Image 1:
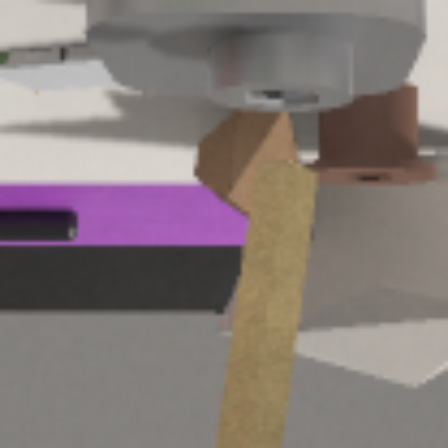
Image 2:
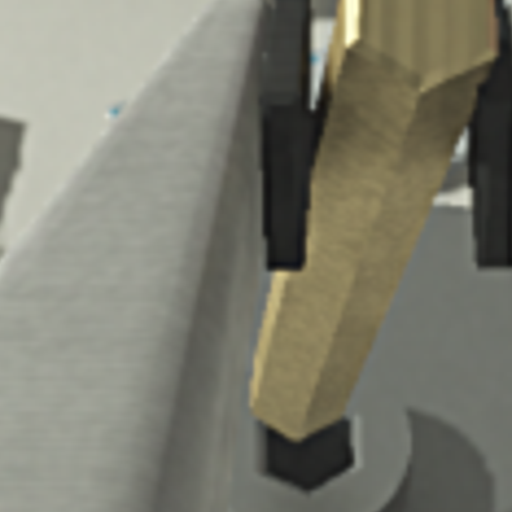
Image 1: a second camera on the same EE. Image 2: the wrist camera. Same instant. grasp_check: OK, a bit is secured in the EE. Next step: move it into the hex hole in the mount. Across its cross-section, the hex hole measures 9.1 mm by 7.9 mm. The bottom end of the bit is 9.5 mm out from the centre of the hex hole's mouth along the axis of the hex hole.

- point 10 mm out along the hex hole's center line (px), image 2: (304, 385)
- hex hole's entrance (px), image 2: (308, 442)
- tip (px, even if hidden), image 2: (296, 391)
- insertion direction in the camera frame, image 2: [-0.03, 0.65, 0.76]
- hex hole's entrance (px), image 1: (281, 98)
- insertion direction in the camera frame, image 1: [0.01, -1.00, 0.00]
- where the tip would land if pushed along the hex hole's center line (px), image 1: (286, 97)

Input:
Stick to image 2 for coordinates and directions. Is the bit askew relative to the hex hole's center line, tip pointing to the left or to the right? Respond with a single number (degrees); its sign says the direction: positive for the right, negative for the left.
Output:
-6
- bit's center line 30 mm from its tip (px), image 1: (253, 404)
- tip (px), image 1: (286, 171)

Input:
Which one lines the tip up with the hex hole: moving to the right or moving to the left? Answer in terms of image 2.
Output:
right

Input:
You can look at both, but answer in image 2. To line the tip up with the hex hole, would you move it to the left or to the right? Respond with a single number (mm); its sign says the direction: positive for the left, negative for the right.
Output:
-0.7
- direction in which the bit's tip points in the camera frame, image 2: [-0.16, 0.43, 0.89]

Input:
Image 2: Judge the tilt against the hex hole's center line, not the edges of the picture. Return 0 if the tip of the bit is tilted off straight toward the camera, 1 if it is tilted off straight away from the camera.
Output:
1

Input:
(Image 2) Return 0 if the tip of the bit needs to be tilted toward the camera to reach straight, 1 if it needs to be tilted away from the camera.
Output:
0
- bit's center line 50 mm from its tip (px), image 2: (366, 178)
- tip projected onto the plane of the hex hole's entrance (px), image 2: (301, 445)
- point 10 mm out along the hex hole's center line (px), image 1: (280, 175)
